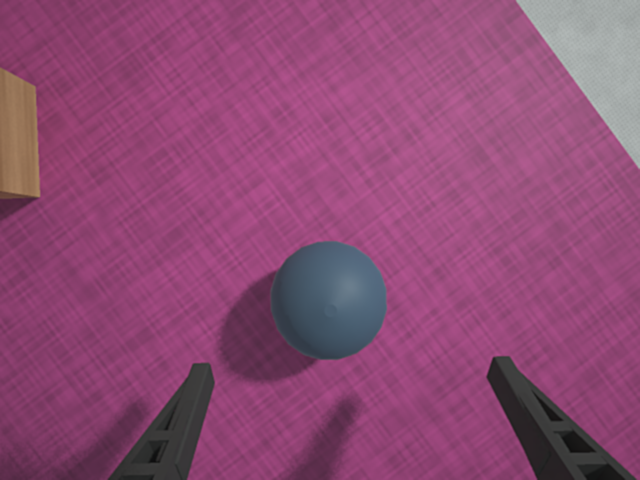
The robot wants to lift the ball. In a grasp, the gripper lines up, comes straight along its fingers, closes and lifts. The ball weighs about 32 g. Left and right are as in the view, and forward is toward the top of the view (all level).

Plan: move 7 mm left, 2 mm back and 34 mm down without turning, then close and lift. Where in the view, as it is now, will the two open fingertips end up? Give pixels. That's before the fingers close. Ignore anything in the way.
[222, 346] and [433, 341]

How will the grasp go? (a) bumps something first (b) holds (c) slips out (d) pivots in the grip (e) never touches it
c

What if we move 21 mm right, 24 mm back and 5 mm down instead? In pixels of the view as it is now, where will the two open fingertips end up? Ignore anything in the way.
[279, 438] and [542, 432]

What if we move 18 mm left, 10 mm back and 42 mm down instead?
[201, 359] and [402, 355]

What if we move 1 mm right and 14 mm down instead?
[228, 357] and [472, 352]

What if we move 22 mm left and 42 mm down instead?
[193, 336] and [393, 332]

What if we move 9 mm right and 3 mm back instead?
[242, 380] and [517, 374]

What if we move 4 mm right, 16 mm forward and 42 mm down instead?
[251, 299] and [451, 295]

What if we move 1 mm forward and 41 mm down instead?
[241, 333] and [442, 329]
